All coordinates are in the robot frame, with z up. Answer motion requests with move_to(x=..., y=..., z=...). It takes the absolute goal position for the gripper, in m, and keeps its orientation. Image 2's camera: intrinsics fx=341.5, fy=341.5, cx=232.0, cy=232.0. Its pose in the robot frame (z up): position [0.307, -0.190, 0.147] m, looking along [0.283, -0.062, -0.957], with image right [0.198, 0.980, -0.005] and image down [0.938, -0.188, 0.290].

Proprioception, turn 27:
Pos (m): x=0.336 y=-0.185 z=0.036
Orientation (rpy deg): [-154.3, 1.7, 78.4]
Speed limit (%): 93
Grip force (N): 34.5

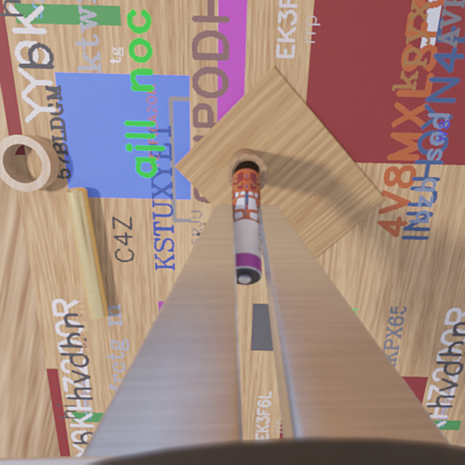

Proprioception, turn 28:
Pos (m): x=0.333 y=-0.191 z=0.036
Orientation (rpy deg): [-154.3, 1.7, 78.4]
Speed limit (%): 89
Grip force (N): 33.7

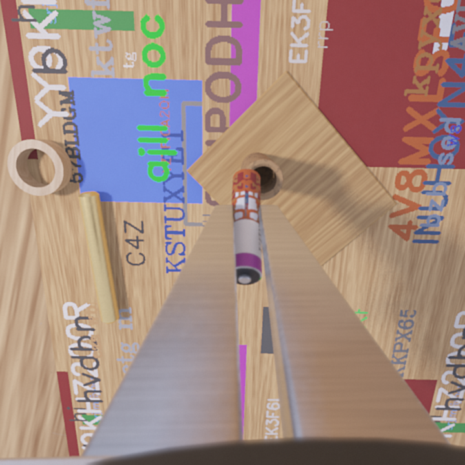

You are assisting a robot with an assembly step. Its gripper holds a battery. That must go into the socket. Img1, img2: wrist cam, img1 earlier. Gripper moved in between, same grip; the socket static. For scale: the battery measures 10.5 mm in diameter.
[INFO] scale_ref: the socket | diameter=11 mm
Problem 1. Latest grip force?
33.7 N
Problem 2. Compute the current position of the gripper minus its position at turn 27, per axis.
x=-0.003 y=-0.006 z=0.000
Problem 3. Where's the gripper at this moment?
x=0.333 y=-0.191 z=0.036
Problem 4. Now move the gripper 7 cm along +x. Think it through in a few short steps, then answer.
Now at x=0.333 y=-0.191 z=0.036
Move by x=0.070 y=0.000 z=0.000
x: 0.333 + 0.070 = 0.403
y: -0.191 + 0.000 = -0.191
z: 0.036 + 0.000 = 0.036
Final answer: move_to(x=0.403, y=-0.191, z=0.036)
